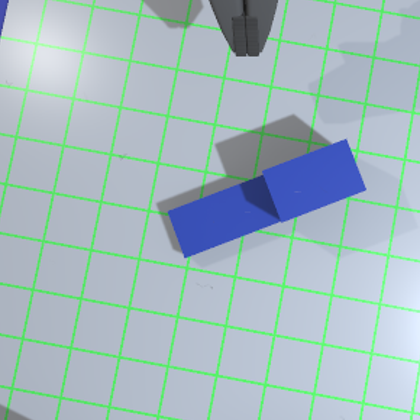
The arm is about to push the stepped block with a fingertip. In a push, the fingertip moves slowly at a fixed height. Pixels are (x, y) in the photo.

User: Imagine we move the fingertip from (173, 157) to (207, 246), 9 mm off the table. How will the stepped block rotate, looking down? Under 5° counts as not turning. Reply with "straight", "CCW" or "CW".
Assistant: CCW
